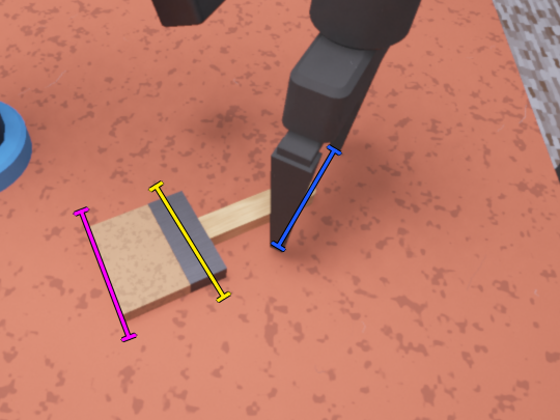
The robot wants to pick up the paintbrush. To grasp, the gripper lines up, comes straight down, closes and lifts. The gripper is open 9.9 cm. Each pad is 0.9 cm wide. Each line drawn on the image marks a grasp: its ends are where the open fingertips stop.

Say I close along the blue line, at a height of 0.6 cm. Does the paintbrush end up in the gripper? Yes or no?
No
